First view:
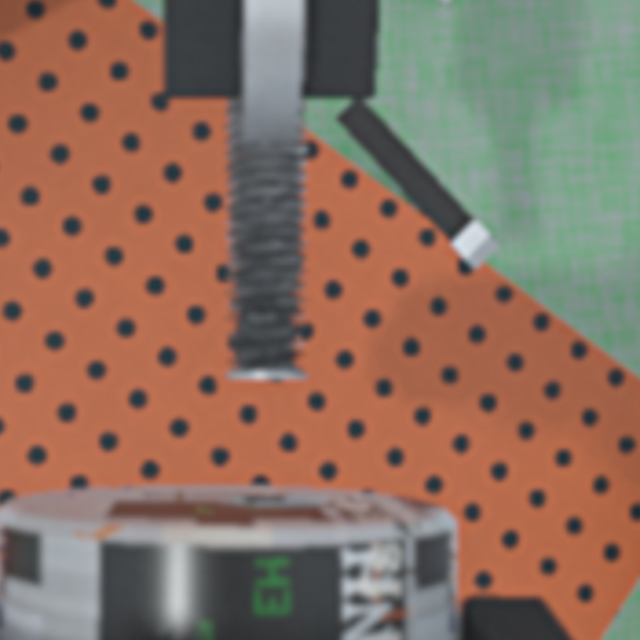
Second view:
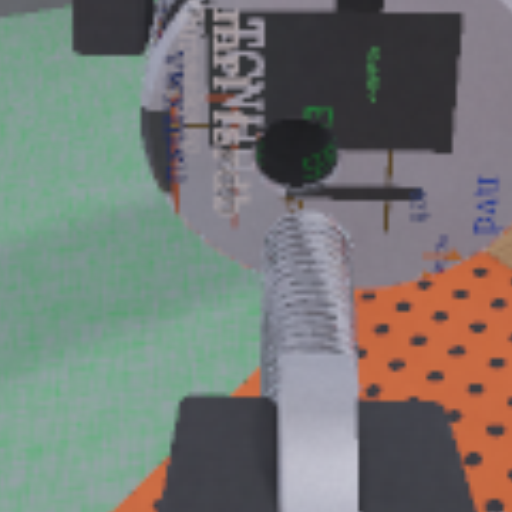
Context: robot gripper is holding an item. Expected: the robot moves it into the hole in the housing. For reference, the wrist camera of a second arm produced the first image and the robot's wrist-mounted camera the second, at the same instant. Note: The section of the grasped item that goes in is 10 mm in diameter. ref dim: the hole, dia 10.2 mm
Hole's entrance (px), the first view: (278, 500)
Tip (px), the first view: (266, 378)
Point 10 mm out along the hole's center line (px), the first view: (277, 410)
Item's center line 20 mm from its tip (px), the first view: (266, 206)
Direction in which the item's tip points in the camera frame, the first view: [-0.01, 0.99, -0.11]
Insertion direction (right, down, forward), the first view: [-0.01, 0.99, -0.11]
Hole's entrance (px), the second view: (296, 157)
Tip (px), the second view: (307, 244)
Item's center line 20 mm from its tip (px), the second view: (309, 370)
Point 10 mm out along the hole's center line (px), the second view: (296, 207)
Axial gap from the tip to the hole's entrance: 14 mm
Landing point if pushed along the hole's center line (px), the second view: (306, 174)
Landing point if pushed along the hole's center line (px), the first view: (266, 498)

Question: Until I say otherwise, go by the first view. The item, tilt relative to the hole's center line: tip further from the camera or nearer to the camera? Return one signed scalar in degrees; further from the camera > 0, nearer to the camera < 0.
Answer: 0
